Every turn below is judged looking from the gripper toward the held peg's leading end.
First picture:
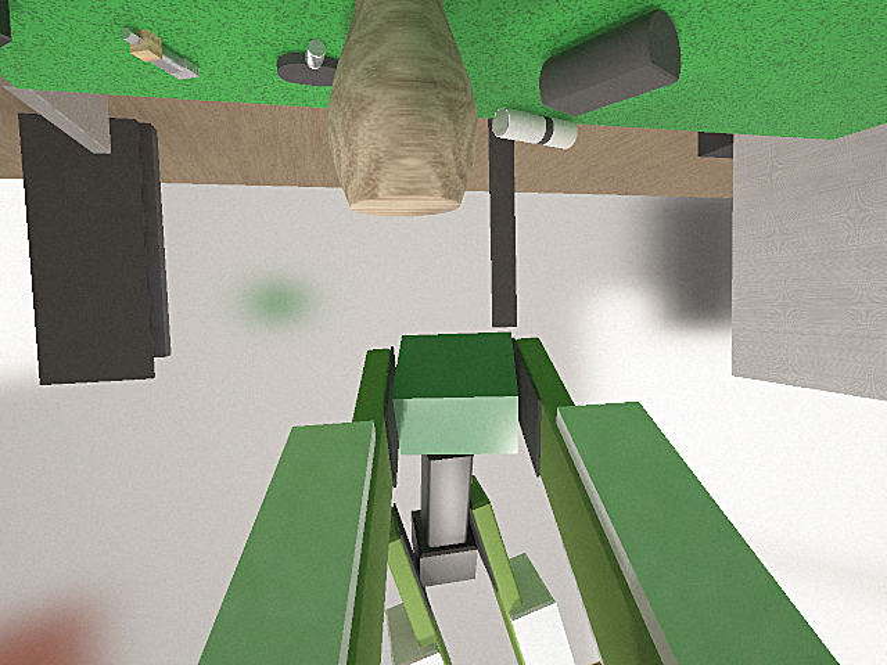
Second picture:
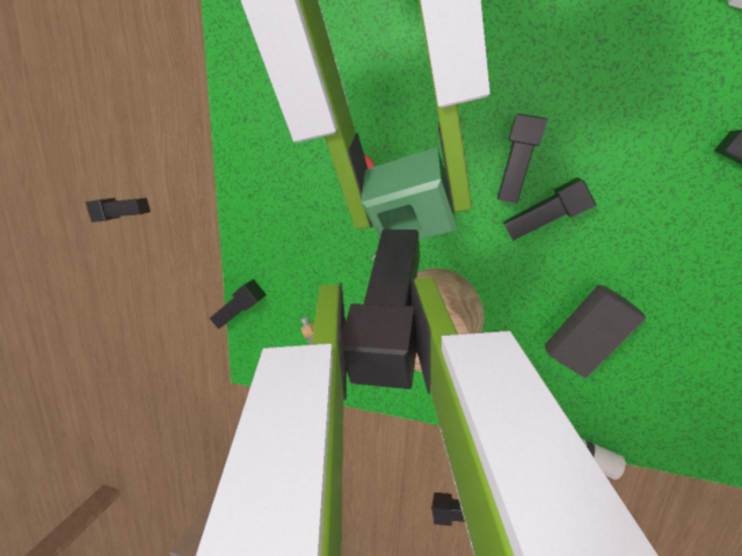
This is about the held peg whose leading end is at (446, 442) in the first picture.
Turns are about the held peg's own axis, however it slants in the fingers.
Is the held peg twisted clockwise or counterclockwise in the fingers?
Counterclockwise
